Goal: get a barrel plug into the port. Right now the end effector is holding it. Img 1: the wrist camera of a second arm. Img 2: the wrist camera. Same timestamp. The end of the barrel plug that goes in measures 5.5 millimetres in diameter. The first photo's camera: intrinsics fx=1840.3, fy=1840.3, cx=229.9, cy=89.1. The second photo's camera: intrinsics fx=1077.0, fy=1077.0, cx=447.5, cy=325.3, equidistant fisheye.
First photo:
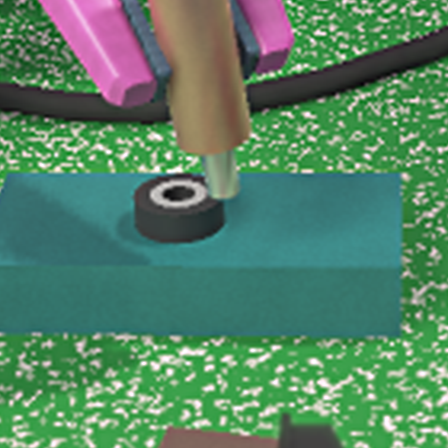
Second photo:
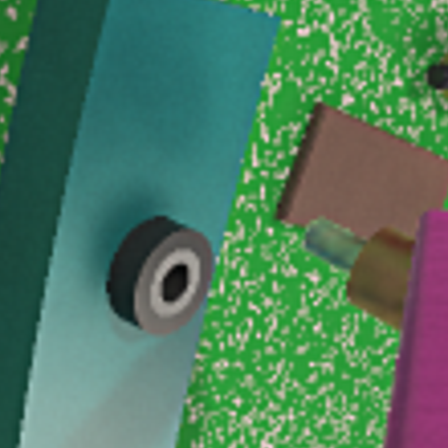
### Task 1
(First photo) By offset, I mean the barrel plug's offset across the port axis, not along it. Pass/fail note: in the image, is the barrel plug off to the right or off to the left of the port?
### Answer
Off to the right
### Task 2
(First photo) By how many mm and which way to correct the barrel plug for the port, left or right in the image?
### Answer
7.8 mm left
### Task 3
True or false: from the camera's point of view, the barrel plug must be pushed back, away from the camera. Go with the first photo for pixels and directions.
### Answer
True
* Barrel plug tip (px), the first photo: (225, 194)
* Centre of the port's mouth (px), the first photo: (178, 193)
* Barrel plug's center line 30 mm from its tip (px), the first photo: (194, 29)
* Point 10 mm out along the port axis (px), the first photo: (175, 141)
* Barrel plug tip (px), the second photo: (310, 232)
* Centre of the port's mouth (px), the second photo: (175, 283)
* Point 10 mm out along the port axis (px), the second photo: (228, 309)
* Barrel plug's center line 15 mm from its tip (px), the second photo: (395, 278)
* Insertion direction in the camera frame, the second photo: [-0.84, -0.37, 0.40]
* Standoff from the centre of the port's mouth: 0.0087 m
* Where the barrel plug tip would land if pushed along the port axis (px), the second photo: (264, 213)
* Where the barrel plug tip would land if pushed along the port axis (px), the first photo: (227, 241)
